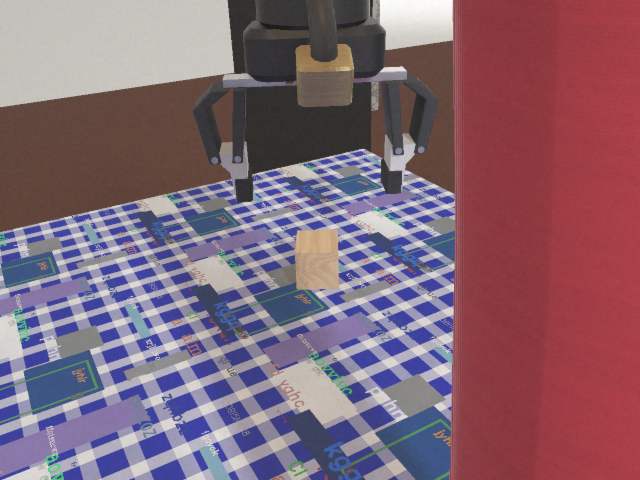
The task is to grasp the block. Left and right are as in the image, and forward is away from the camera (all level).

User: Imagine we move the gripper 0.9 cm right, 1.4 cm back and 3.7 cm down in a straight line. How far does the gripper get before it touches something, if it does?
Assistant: All the way
